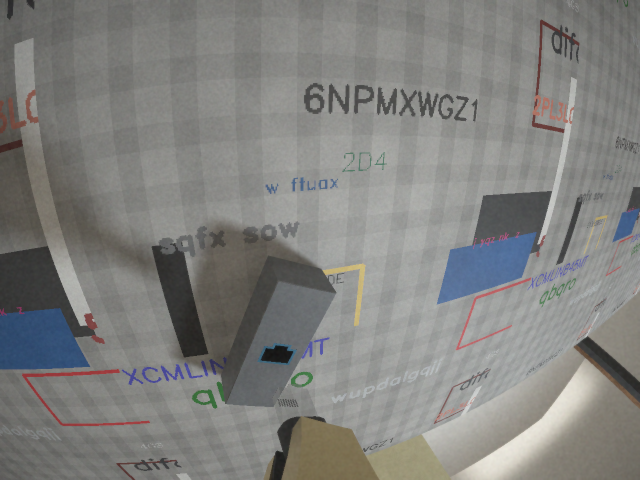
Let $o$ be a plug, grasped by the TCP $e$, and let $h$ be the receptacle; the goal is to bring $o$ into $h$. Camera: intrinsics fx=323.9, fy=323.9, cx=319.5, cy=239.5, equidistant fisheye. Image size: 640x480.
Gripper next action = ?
It's lined up and straight, so slide it straight in.
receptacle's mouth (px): (277, 355)
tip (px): (289, 392)
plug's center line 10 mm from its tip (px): (297, 414)
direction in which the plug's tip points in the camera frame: [-0.32, -0.44, 0.84]
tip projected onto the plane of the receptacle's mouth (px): (277, 355)
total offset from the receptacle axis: 0 mm
